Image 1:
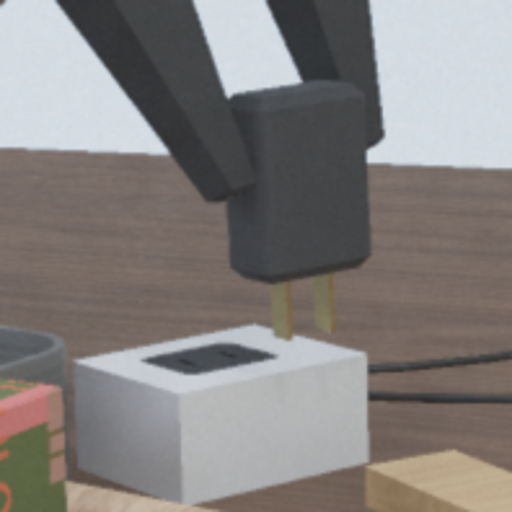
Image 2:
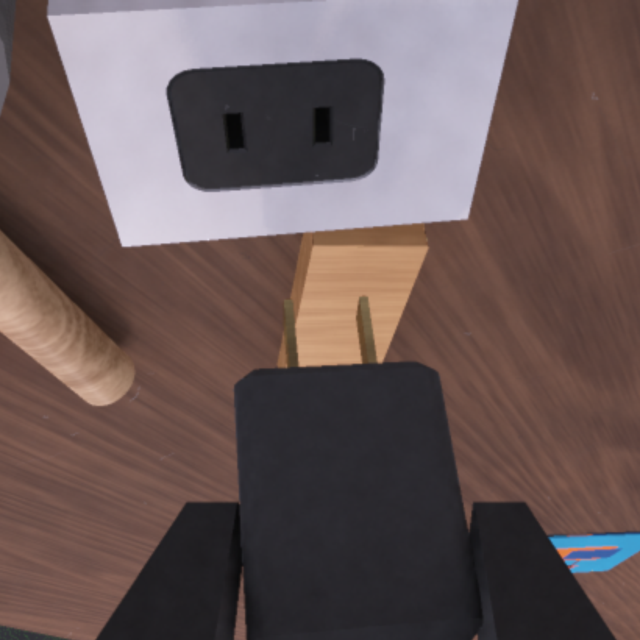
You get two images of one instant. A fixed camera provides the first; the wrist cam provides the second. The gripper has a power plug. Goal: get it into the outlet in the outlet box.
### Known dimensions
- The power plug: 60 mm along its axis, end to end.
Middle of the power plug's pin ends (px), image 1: (304, 334)
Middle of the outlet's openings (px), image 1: (209, 358)
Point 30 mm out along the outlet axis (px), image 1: (205, 241)
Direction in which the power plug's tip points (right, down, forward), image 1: [0.08, 0.98, 0.19]
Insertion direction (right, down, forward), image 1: [0.05, 0.98, 0.20]
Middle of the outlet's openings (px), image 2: (279, 130)
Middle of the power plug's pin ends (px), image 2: (324, 307)
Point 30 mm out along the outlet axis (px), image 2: (300, 302)
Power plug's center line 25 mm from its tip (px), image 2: (339, 437)
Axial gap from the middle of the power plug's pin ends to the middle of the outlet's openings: 10.4 mm
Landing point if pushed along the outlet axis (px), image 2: (318, 258)
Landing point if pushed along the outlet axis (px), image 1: (305, 376)
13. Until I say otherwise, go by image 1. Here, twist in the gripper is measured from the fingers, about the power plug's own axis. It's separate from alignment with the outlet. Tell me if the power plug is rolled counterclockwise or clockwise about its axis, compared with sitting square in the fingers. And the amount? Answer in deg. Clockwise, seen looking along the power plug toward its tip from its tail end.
5° clockwise
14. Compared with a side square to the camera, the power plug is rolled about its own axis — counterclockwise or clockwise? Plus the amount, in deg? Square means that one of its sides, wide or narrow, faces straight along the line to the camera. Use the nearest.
36° counterclockwise
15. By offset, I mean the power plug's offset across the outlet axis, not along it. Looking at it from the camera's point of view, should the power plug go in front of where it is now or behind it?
behind
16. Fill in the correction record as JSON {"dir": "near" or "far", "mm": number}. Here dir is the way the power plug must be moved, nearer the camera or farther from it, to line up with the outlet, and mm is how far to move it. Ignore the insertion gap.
{"dir": "far", "mm": 21.0}
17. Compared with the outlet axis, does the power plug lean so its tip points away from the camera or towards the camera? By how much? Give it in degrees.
0°
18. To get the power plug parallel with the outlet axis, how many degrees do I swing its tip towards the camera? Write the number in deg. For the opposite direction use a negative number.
0
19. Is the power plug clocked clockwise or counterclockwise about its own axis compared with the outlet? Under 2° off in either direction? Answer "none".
Clockwise
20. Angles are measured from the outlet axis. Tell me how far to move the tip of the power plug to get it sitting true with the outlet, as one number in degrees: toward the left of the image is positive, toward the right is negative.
2°
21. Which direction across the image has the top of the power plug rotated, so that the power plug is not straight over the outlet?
Left
